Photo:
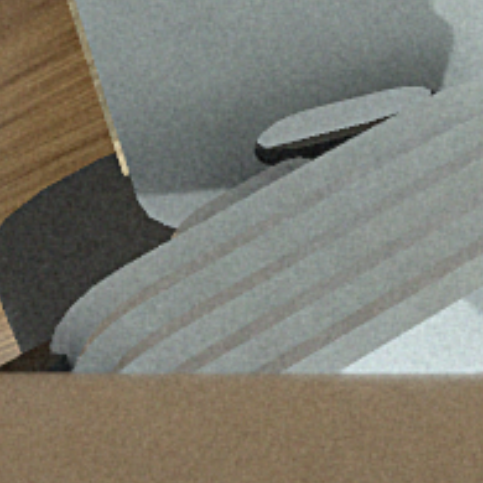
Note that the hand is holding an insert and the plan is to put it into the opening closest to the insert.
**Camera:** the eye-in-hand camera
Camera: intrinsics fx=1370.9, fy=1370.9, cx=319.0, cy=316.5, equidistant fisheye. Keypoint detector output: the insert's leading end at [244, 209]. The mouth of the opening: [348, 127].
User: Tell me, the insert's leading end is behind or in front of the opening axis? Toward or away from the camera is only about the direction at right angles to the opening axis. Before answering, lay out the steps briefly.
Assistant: Leading end at [244, 209], opening at [348, 127]
Gap along the axis ≈ 3.4 mm
Pushed straight in, it lands at [236, 183]
Its miss has a component of 21.2 px away from the viewer
Scale that way ≈ 3.73 px/mm
Offset = 21.2 / 3.73 = 5.7 mm
Answer: Behind
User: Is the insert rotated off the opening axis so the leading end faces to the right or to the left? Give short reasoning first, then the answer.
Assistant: Leading end at [244, 209]
20 mm back along its center line: [334, 341]
If it were straight, that would be at [288, 365]
The difference has a component of 51.0 px to the right
At about 8.92 px/mm, that's 51.0 / 8.92 = 5.7 mm
Its tail end leans asin(5.7 / 20) = 17° that way, so its leading end points to the left
Answer: Left
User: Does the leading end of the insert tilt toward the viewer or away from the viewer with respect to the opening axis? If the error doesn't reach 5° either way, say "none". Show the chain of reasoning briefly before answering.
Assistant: If it were straight, the insert would be seen about 66° from end-on
It's seen about 63° from end-on
Its tail end leans 66 - 63 = 3° toward the viewer, so its leading end points away from the viewer
Answer: none
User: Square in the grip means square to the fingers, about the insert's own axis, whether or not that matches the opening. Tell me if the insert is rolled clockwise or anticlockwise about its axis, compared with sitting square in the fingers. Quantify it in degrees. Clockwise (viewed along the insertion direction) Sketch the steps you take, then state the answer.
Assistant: Across its leading end, its midline runs from [171, 250] to [315, 169]
Square in the fingers, that would run from [170, 248] to [315, 171]
So it's rolled about 3° anticlockwise
Answer: 3° anticlockwise
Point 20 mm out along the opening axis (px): [399, 284]
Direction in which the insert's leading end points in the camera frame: [-0.53, -0.77, 0.37]
